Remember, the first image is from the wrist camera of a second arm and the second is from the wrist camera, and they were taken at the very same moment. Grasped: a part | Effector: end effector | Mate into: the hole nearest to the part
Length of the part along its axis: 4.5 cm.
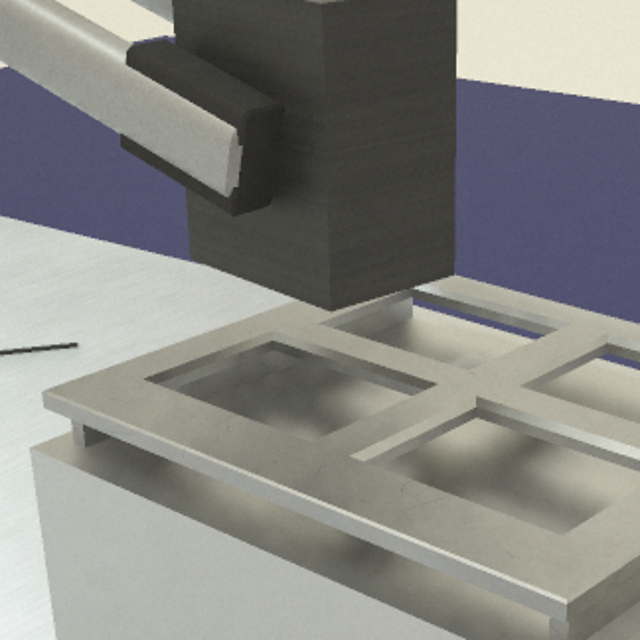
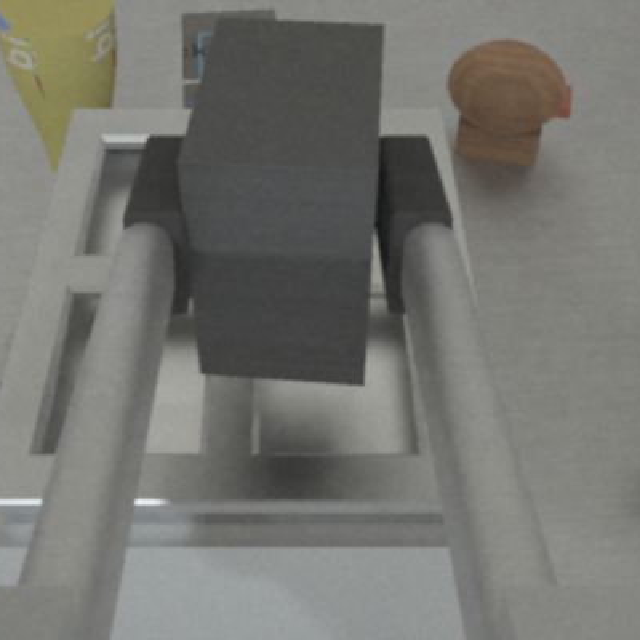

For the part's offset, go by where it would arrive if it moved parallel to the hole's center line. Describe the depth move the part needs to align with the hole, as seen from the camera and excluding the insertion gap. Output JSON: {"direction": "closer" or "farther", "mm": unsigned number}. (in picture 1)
{"direction": "closer", "mm": 5.4}

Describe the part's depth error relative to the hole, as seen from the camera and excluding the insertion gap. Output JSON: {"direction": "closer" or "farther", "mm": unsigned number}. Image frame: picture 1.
{"direction": "farther", "mm": 5.4}

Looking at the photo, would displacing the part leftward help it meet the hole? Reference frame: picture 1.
Yes
